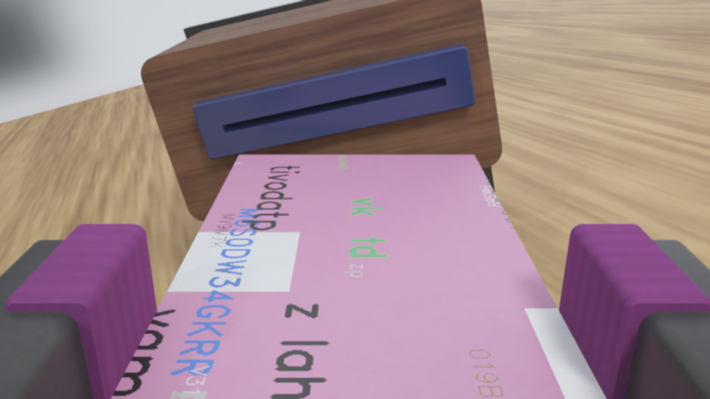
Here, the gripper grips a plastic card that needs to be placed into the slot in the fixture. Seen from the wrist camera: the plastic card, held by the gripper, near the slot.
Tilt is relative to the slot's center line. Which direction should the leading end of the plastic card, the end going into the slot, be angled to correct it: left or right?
right

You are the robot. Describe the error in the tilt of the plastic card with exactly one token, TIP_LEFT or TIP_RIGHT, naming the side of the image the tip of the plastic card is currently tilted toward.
TIP_LEFT

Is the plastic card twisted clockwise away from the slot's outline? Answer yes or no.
Yes

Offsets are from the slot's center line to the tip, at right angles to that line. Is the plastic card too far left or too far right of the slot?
right

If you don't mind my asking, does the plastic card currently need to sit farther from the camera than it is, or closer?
closer

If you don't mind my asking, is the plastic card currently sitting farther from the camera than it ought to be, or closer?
farther

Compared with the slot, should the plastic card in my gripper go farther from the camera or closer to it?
It should go closer to the camera.
